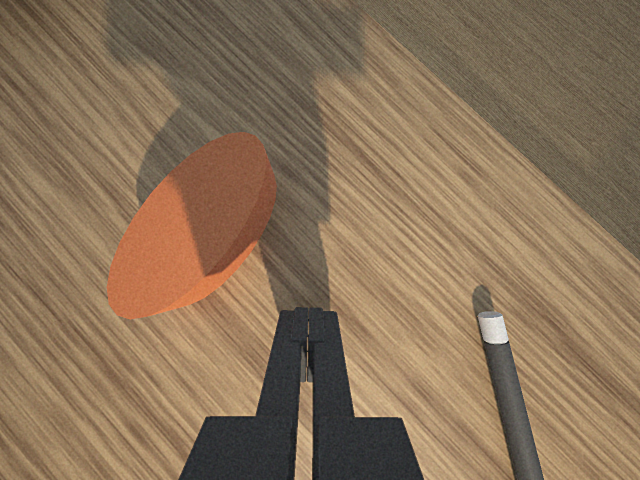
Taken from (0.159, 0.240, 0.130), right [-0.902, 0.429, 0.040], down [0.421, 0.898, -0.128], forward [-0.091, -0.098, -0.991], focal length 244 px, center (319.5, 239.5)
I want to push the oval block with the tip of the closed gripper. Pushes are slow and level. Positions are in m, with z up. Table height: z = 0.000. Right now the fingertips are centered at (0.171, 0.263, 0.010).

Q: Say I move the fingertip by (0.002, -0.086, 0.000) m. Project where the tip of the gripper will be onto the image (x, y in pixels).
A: (233, 168)

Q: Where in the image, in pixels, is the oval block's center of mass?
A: (207, 227)

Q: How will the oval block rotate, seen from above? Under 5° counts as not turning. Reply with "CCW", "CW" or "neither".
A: CCW
